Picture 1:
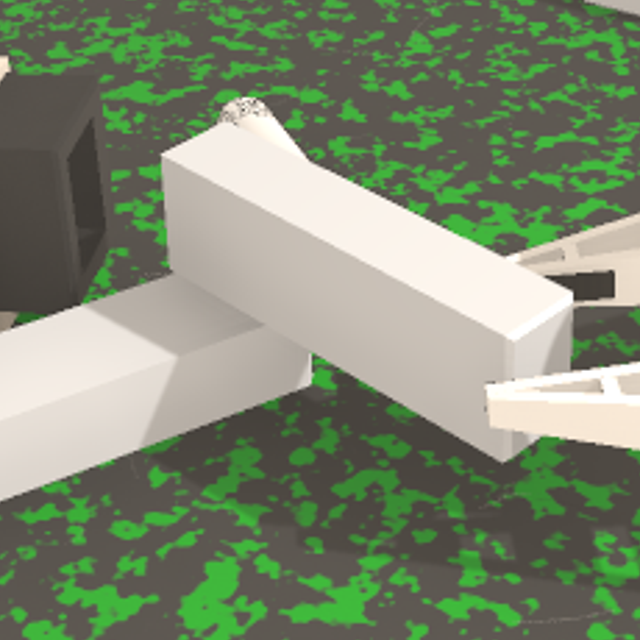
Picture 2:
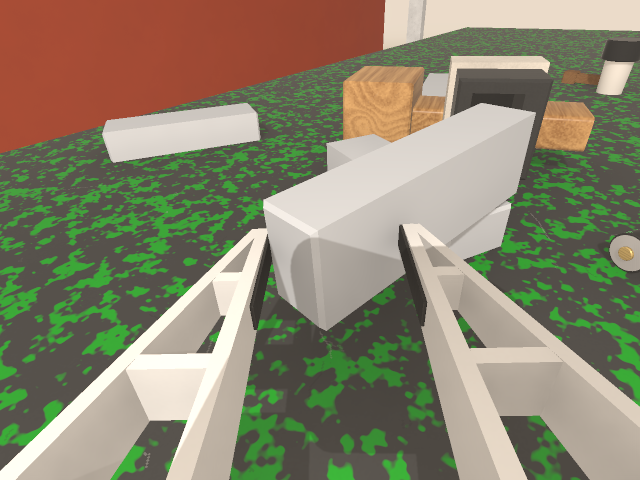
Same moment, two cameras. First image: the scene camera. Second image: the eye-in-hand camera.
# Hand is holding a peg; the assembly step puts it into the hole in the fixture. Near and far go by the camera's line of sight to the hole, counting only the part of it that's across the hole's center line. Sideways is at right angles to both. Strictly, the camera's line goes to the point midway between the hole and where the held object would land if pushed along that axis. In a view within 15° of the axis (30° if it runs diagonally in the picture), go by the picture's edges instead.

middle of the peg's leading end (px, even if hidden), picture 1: (194, 193)
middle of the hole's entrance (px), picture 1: (87, 195)
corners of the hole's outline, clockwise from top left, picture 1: (92, 115), (106, 229), (82, 276), (67, 158)
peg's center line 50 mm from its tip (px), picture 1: (360, 282)
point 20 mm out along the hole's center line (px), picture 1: (174, 199)
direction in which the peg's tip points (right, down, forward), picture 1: [-0.67, -0.33, 0.66]
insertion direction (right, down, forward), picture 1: [-0.97, -0.03, 0.24]
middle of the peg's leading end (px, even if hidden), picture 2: (500, 147)
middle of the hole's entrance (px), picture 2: (491, 130)
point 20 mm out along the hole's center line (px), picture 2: (496, 147)
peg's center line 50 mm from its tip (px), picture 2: (415, 197)
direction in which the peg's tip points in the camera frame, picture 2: [0.75, -0.42, 0.51]
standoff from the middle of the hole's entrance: 24.4 mm
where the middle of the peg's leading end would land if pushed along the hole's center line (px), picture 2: (493, 127)
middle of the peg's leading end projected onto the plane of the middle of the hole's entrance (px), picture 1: (87, 188)
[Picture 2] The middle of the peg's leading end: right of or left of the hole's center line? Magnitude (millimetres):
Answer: right, 1.2 mm
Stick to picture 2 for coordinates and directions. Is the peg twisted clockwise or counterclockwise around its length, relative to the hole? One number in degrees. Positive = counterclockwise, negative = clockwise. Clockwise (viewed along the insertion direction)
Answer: 1
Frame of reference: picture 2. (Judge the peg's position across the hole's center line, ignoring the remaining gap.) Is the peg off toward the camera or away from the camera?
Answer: toward the camera
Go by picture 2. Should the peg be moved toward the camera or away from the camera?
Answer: away from the camera
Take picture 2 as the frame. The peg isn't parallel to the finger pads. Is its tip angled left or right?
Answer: right
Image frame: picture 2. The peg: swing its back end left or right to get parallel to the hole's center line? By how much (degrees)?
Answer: right, 31°
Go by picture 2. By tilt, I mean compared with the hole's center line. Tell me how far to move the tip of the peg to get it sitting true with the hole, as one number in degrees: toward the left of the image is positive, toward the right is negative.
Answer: 31°
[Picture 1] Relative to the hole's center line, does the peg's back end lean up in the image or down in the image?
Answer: down
